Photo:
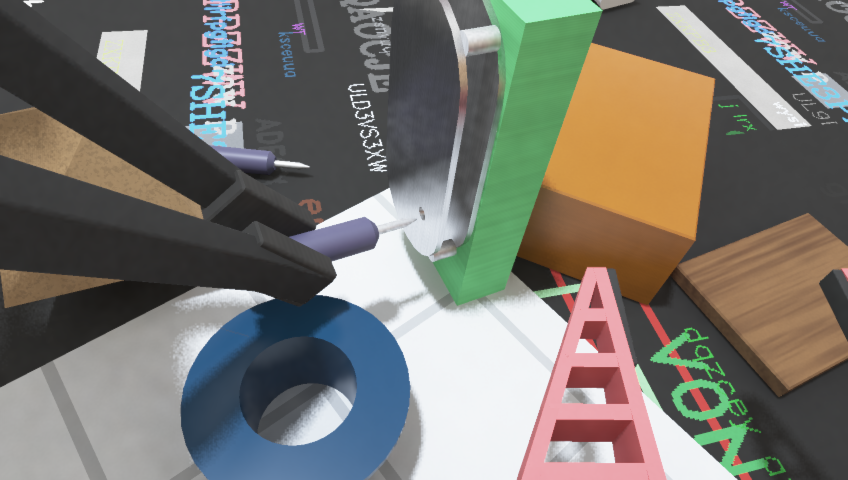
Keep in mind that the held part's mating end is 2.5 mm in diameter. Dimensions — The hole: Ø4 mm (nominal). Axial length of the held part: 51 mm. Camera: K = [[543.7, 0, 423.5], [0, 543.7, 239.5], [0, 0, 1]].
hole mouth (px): (422, 213)
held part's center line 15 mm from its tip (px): (367, 233)

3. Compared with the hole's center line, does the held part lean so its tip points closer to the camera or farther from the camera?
farther

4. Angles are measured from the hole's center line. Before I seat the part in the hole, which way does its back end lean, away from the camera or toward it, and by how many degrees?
Toward the camera, by 8 degrees.
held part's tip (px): (416, 219)
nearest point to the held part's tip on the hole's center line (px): (415, 215)
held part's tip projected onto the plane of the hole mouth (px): (422, 217)
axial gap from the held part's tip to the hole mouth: 1.9 mm
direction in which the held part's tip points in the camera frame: [0.86, -0.26, 0.45]
